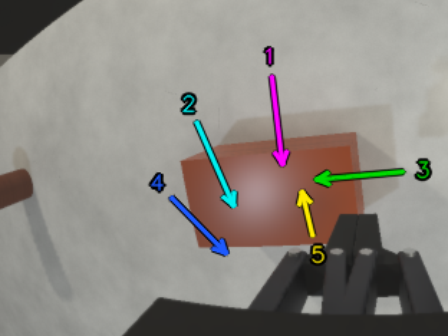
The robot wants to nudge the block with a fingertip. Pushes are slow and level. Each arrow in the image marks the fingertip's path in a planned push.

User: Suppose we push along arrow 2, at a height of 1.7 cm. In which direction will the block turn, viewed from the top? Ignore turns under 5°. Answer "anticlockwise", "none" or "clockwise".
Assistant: anticlockwise
